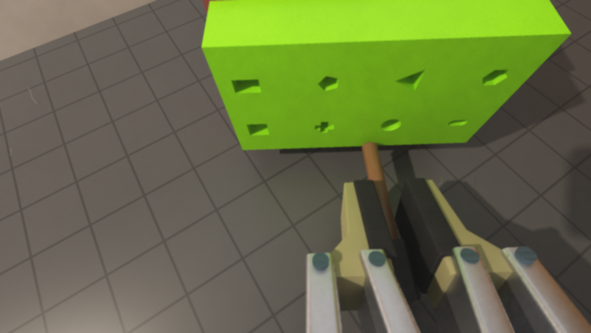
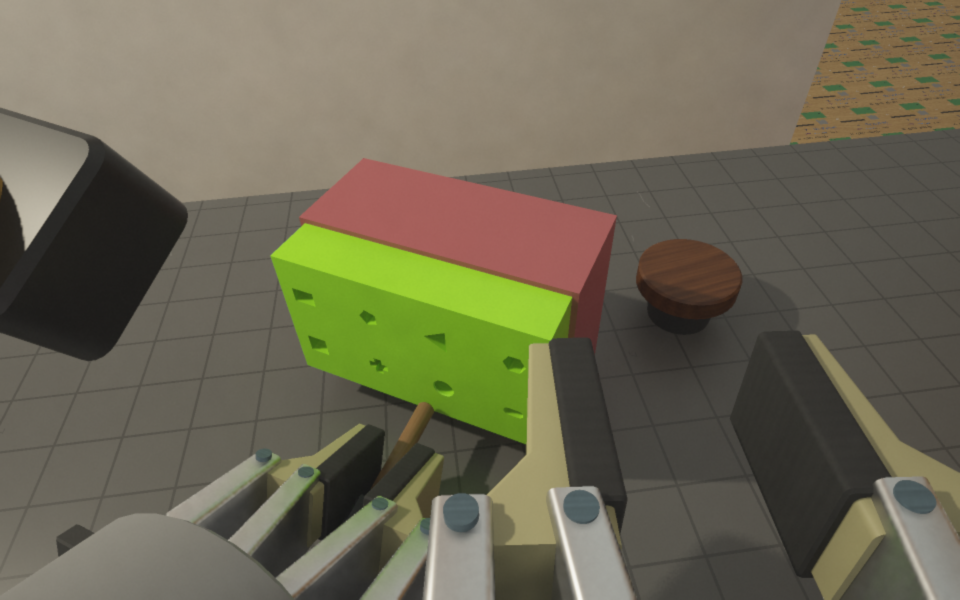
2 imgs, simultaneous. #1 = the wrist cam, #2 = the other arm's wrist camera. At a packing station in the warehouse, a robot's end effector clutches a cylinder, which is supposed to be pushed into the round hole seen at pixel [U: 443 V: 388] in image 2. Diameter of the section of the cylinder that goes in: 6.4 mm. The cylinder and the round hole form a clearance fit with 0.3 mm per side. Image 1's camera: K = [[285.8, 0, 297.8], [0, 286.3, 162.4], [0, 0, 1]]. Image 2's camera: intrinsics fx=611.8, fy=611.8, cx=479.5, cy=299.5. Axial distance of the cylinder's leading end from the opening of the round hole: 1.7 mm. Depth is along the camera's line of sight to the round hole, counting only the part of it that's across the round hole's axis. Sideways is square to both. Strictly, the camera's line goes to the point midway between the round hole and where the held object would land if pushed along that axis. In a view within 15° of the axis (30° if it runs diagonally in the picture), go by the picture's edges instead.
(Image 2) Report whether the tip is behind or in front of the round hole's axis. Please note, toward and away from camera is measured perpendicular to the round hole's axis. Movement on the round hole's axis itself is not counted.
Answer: behind
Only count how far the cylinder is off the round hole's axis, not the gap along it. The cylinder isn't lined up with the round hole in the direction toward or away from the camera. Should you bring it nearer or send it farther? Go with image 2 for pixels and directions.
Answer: Nearer
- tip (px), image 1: (368, 144)
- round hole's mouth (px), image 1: (390, 125)
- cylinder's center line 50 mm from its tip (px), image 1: (395, 267)
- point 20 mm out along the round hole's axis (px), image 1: (400, 171)
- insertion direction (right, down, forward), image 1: [-0.03, -0.89, 0.45]
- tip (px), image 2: (427, 406)
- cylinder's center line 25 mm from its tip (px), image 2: (396, 463)
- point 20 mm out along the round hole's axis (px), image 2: (416, 433)
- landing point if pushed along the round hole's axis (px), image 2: (429, 402)
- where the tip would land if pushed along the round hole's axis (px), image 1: (368, 141)
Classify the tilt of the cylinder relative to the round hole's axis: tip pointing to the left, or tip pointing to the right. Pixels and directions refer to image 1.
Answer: left
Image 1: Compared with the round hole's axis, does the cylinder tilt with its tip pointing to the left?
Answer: yes
